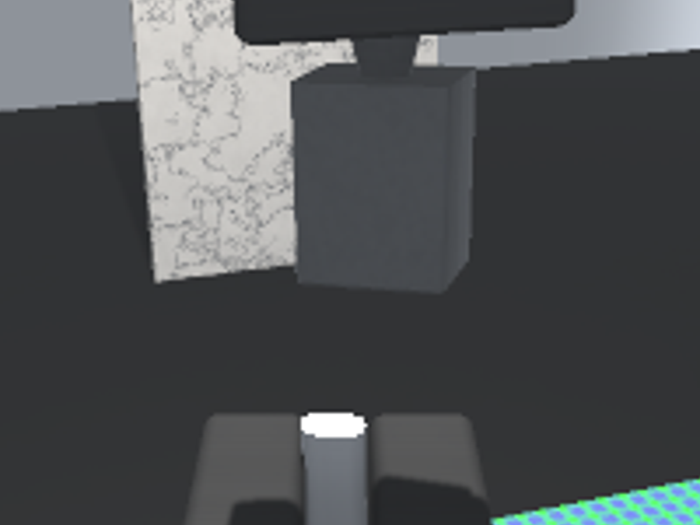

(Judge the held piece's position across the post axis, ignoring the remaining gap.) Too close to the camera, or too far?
Too far.
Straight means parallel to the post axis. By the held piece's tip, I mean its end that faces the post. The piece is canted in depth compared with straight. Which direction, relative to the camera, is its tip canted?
Toward the camera
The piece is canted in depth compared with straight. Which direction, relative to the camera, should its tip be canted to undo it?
Away from the camera
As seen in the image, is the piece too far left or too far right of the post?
Too far right
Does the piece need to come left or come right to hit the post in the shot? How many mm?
Left, 4.3 mm
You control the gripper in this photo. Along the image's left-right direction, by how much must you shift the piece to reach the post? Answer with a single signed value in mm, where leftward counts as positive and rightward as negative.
+4.3 mm
